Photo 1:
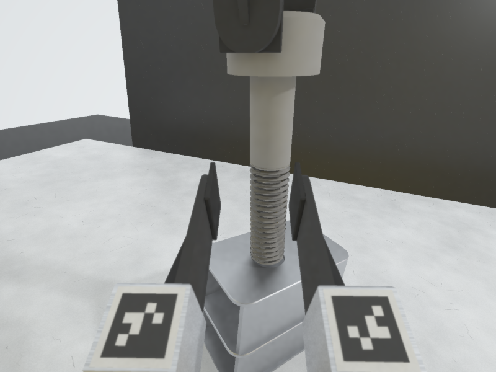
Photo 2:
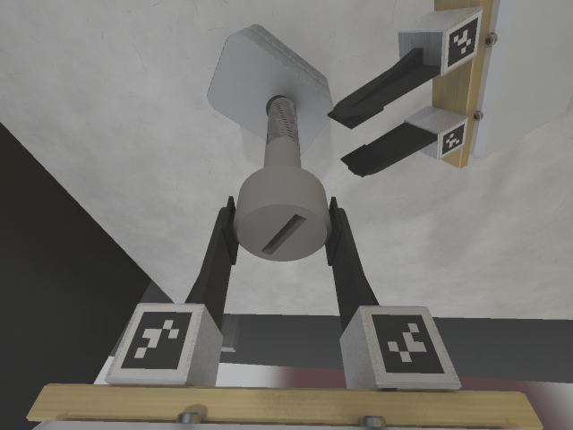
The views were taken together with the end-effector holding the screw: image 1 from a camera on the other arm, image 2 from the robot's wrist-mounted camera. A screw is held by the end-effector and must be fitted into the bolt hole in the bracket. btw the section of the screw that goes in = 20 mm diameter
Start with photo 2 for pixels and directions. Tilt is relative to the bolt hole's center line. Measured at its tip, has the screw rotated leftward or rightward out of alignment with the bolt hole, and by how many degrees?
Leftward, 5°

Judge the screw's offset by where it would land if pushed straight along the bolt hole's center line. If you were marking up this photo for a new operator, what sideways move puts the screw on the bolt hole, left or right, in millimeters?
Left, 2.4 mm

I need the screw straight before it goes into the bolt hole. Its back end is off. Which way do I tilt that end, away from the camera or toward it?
Toward the camera.
